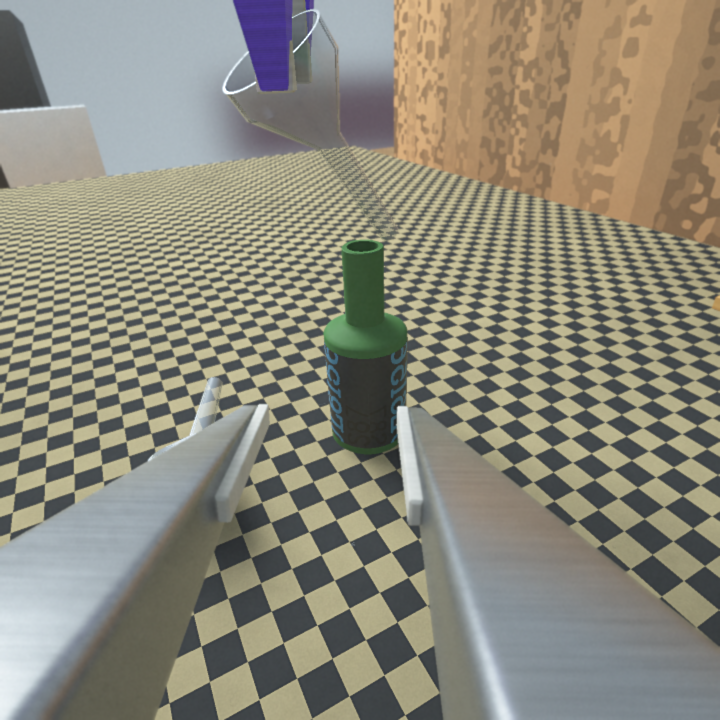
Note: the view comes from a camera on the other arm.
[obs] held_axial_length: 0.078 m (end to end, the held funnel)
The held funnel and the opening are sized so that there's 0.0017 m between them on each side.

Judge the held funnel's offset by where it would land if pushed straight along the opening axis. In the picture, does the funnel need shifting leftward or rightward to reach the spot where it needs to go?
It needs shifting leftward.
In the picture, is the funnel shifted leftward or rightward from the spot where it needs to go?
It's shifted rightward.
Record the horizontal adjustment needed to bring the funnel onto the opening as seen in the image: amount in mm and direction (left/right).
11.3 mm left
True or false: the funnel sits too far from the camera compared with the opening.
True
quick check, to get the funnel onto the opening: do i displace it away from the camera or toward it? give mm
toward the camera, 2.5 mm
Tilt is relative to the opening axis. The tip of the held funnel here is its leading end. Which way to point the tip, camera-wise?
Toward the camera.
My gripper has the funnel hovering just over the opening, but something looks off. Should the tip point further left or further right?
Further left.
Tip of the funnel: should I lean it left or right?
Left.
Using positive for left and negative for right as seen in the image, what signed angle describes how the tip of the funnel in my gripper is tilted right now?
-28°
